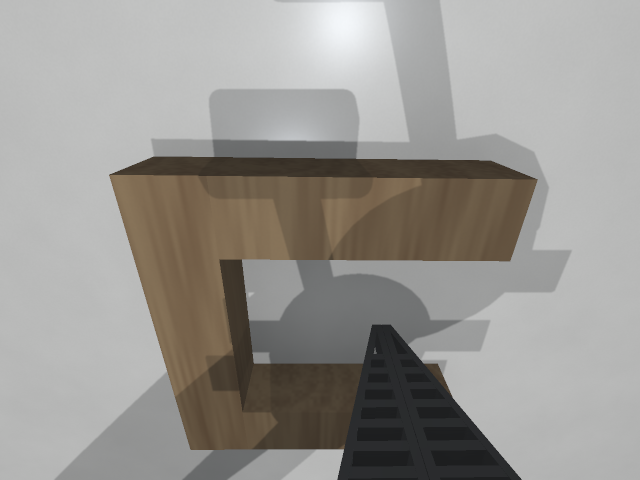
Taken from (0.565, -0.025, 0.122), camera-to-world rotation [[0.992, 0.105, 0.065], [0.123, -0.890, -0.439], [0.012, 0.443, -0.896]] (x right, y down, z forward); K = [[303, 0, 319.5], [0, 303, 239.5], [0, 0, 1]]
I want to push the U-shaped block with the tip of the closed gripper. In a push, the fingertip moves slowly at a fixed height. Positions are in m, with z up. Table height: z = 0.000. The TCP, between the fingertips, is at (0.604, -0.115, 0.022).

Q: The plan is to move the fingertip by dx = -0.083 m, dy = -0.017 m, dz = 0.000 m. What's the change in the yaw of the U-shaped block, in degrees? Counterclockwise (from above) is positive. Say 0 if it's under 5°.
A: 0

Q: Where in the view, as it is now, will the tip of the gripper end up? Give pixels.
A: (187, 345)

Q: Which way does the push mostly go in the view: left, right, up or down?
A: left

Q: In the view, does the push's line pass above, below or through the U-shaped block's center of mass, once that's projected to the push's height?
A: Through it

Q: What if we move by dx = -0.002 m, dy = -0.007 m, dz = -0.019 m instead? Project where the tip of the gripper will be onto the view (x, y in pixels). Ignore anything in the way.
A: (366, 314)

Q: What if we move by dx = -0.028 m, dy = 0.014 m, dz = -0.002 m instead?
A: (320, 295)

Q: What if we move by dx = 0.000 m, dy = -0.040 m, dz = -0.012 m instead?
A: (360, 372)

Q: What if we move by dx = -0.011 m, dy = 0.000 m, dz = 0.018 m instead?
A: (362, 363)
